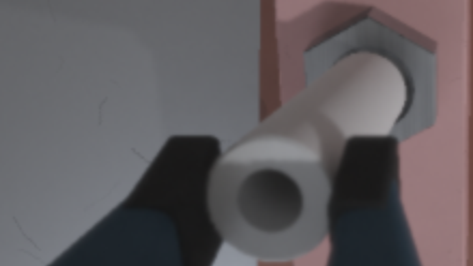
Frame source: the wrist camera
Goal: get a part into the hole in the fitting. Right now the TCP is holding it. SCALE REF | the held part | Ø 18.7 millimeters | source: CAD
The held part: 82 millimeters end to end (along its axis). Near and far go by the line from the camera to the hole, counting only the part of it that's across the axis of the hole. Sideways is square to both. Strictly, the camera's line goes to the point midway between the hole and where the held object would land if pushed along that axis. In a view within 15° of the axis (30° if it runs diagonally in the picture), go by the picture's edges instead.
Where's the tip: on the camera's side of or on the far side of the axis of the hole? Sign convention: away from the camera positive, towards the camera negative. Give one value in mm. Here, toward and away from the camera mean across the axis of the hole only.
-2.0
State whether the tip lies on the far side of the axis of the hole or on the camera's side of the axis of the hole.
Camera's side
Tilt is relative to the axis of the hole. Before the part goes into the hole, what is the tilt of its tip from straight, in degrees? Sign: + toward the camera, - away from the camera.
-7°
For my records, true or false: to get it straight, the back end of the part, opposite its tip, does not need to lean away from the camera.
False
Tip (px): x=365, y=92
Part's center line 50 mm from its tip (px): x=319, y=144
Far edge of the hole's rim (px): x=355, y=122
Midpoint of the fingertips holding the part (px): x=288, y=182
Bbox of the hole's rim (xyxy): [331, 51, 408, 125]
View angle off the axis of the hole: 20 degrees
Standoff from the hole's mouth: 8.7 mm
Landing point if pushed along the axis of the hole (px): x=370, y=80
